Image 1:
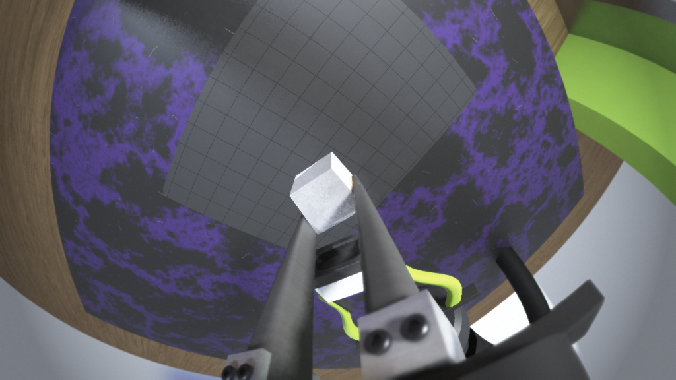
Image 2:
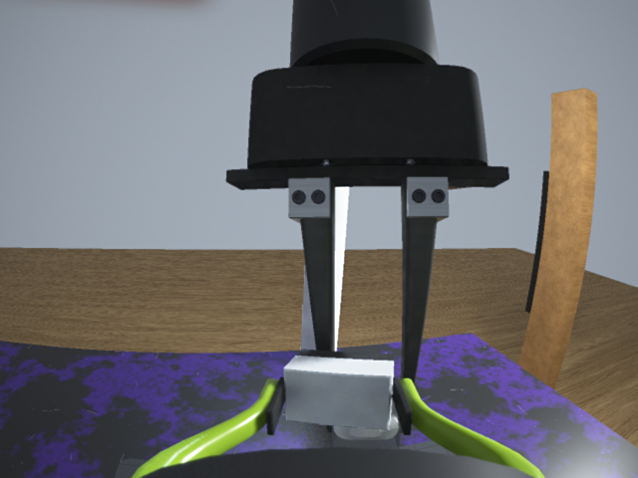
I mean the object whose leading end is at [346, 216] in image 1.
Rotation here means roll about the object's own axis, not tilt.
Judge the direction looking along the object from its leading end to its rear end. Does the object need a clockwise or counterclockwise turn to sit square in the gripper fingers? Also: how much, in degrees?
0°
